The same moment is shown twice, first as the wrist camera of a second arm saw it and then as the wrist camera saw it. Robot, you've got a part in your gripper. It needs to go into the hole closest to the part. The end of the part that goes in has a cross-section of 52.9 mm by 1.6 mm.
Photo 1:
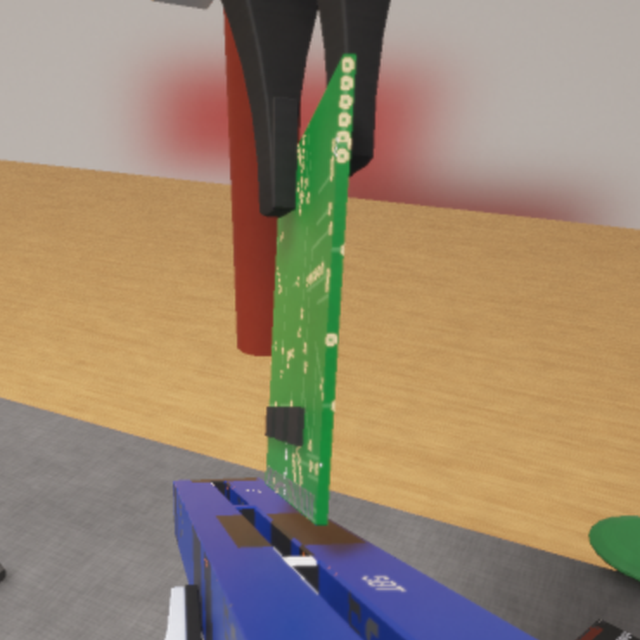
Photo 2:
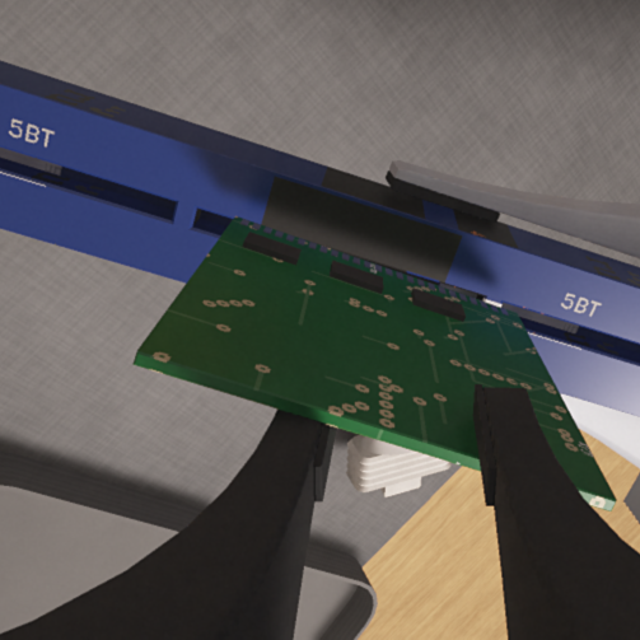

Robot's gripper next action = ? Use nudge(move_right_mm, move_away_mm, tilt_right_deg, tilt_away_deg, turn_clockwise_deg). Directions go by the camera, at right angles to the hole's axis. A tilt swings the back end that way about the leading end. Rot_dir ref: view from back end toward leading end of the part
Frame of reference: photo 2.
nudge(-6.8, 1.5, -1, 3, -2)
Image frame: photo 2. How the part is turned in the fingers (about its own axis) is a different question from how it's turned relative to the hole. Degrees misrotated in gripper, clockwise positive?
+19°
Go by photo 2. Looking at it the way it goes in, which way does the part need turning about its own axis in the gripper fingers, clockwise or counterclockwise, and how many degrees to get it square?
19° counterclockwise
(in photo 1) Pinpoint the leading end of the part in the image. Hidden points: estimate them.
[289, 501]
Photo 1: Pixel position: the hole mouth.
[267, 526]
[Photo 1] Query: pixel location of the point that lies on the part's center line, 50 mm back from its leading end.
[306, 188]
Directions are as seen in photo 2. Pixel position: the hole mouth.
[341, 263]
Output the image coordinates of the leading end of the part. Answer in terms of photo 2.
[378, 269]
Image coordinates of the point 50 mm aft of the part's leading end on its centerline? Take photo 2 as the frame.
[384, 398]
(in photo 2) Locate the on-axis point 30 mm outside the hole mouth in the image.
[329, 333]
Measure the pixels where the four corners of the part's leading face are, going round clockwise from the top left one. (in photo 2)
[239, 216], [513, 311], [509, 318], [236, 225]
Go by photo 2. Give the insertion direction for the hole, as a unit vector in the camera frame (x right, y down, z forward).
[-0.02, -0.35, 0.94]
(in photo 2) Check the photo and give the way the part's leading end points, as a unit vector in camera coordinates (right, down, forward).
[-0.05, -0.30, 0.95]
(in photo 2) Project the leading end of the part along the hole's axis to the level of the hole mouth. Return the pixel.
[379, 259]
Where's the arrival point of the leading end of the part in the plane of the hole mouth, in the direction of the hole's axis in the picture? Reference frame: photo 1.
[290, 531]
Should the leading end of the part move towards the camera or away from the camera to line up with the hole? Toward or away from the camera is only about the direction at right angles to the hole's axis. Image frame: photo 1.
away
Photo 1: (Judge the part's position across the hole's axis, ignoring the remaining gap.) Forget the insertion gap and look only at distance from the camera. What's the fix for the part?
Move it away from the camera.
